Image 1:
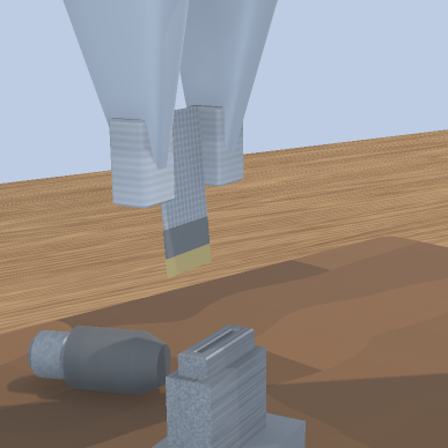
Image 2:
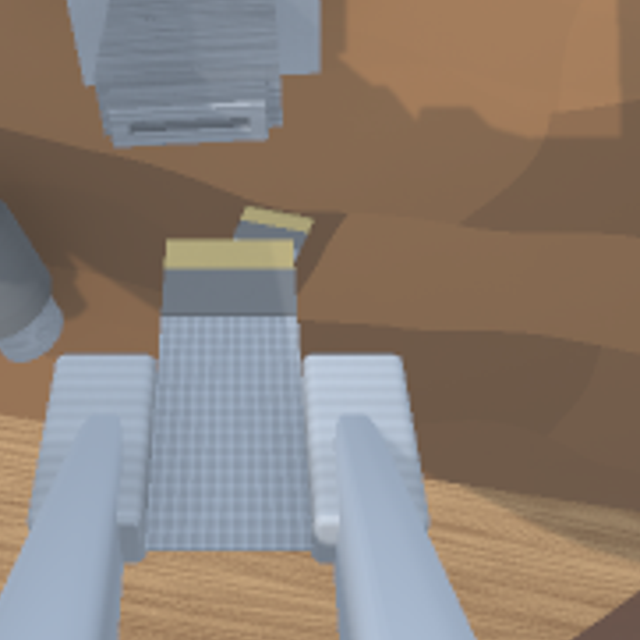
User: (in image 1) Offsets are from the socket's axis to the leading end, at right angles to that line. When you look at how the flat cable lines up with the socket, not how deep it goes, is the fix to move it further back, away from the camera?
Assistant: Yes
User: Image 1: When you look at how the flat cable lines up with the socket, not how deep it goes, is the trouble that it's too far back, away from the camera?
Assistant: No
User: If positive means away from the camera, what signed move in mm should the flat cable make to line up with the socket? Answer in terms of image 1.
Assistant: +3.0 mm
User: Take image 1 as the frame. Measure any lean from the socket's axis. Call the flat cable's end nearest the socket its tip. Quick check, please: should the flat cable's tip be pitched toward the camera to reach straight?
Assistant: No
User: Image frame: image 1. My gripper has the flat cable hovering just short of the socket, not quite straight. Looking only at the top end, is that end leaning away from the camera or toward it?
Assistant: Away from the camera.
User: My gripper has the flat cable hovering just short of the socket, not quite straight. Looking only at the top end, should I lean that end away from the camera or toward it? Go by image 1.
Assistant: Toward the camera.
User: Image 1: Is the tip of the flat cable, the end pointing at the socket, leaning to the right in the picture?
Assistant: Yes
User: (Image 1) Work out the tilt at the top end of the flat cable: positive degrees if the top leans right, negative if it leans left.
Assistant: -3°
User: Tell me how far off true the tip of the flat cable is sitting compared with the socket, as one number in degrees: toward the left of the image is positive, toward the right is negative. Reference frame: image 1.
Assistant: -3°
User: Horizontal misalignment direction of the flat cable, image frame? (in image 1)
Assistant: left
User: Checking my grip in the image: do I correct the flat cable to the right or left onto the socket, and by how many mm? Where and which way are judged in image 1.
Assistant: Right, 5.6 mm
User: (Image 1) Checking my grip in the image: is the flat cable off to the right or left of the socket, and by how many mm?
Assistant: Left, 5.6 mm
